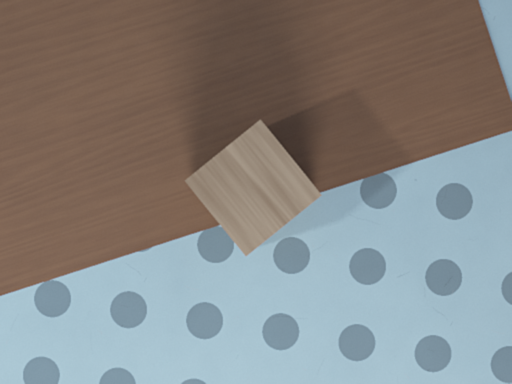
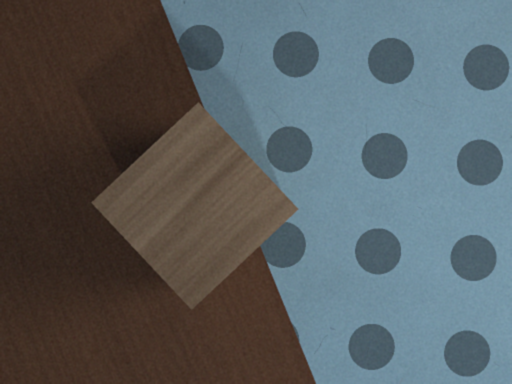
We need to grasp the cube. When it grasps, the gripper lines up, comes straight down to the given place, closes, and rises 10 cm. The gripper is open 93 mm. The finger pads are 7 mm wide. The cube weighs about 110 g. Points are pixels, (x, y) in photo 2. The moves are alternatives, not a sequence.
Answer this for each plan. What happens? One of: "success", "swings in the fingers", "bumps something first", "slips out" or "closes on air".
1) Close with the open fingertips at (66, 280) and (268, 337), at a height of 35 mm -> closes on air
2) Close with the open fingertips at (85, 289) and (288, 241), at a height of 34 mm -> slips out
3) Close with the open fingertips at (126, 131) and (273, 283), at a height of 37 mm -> success
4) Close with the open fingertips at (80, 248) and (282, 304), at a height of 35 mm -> slips out
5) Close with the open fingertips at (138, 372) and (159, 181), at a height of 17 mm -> bumps something first
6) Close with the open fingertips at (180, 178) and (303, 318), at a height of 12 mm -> bumps something first
